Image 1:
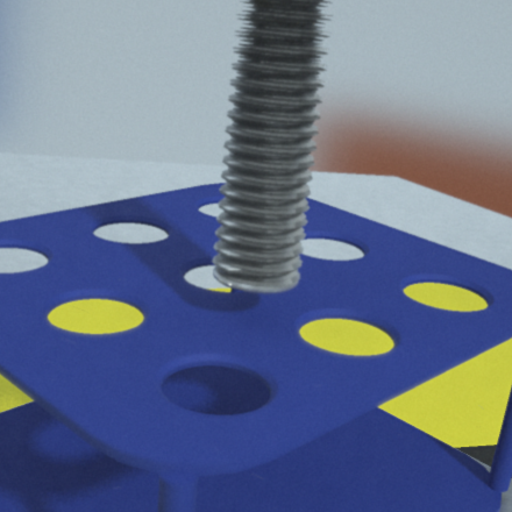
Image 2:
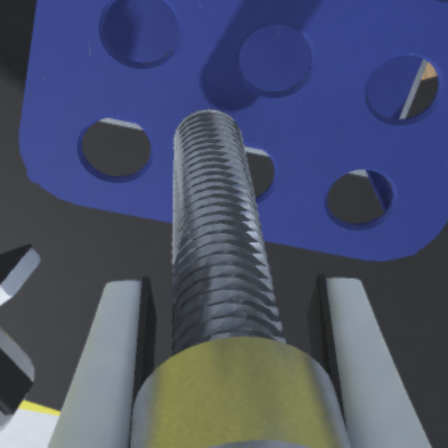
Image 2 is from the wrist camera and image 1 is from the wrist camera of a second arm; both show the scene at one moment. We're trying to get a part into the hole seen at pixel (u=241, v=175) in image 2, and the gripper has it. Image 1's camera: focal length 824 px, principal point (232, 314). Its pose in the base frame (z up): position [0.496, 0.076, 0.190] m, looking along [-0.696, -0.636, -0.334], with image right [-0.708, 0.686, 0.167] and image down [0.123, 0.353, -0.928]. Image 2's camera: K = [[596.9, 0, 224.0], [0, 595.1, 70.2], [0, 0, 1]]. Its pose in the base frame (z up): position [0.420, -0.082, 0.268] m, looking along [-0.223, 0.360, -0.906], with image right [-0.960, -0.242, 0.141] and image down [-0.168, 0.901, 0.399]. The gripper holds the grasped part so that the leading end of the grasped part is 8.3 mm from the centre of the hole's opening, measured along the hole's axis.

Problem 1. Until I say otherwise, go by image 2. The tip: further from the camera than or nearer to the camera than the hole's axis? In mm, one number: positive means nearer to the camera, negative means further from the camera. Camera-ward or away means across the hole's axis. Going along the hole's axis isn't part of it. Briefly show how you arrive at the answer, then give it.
Image 2: tip at (207, 137), hole at (241, 175)
Image 1: tip at (255, 279), hole at (347, 330)
Let g be the gap along the axis, d the offset away from image 2's camera, and s the offset to the right in image 2
s ≈ -7.8 mm
In image 2 it looks -9.3 mm out along the axis: 0.53 g + 0.85 d + 0.04 s = -9.3
In image 1 it looks 6.7 mm out along the axis: 0.91 g - 0.14 d + 0.4 s = 6.7
Solving: g = 8.4 mm, d = -15.8 mm
=> 15.8

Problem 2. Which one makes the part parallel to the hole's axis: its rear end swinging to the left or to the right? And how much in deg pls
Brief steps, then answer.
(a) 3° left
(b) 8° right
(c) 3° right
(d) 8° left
Tip at (207, 137)
50 mm back along its center line: (222, 287)
If it were straight, that would be at (205, 291)
The difference has a component of 17.0 px to the right
At about 6.42 px/mm, that's 17.0 / 6.42 = 2.6 mm
Its rear end leans asin(2.6 / 50) = 3° that way, so its tip points to the left
=> a

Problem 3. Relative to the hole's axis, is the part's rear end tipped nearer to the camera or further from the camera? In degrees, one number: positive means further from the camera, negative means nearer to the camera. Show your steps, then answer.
Tip at (207, 137)
50 mm back along its center line: (222, 287)
If it were straight, that would be at (205, 291)
The difference has a component of 2.9 px nearer to the camera
At about 5.05 px/mm, that's 2.9 / 5.05 = 0.6 mm
Its rear end leans asin(0.6 / 50) = 1° that way, so its tip points further from the camera
=> -1
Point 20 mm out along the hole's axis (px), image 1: (363, 226)
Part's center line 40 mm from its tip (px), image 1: (281, 45)
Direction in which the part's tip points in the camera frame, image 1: [-0.09, 0.92, 0.37]
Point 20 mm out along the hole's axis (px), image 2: (245, 223)
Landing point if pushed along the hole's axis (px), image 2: (207, 121)
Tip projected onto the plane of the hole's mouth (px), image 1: (251, 320)
